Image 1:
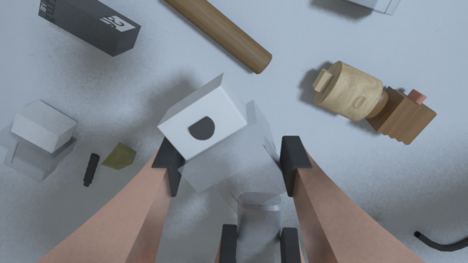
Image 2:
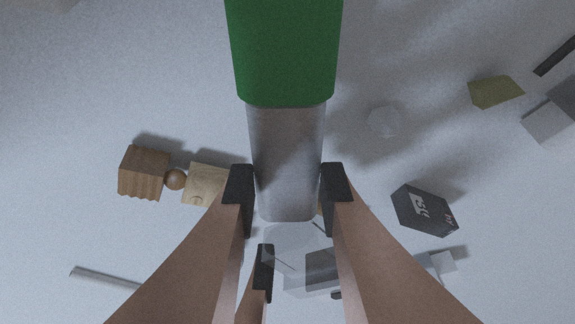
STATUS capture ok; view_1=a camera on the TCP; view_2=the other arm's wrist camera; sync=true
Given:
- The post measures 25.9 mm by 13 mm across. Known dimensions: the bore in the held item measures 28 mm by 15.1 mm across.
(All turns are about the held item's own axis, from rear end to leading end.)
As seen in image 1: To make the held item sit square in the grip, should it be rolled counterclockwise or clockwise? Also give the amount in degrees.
2° counterclockwise
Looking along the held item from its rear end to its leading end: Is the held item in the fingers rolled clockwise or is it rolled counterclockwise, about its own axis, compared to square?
Clockwise
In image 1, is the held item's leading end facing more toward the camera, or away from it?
Away
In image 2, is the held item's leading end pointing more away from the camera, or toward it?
Toward
